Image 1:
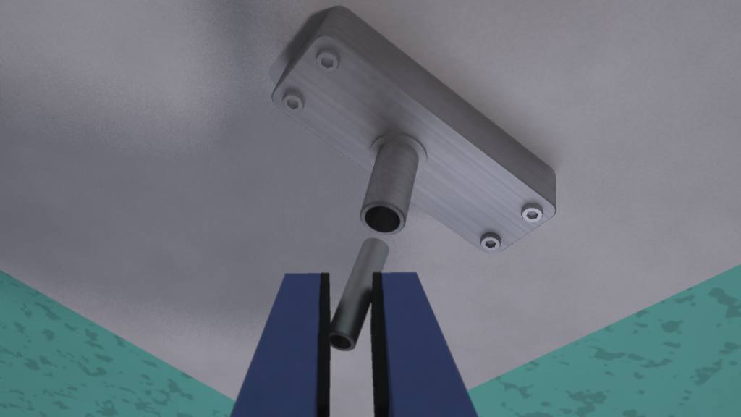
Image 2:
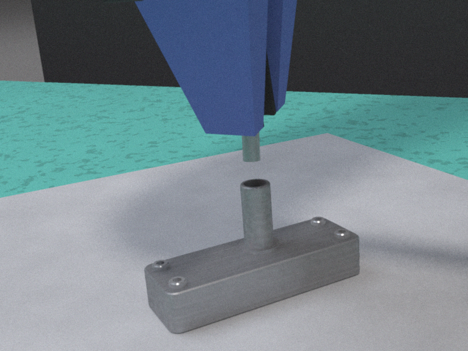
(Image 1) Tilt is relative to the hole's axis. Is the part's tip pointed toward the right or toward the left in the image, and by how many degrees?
Toward the right, 5°
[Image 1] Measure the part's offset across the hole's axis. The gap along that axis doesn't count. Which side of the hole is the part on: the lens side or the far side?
the far side
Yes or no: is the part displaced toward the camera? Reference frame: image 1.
No
